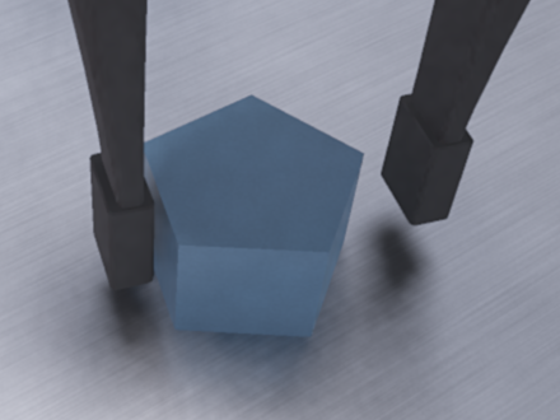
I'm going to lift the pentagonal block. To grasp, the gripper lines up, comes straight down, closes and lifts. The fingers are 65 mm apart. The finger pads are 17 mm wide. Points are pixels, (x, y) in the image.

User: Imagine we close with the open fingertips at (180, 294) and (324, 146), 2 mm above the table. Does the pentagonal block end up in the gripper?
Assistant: No.
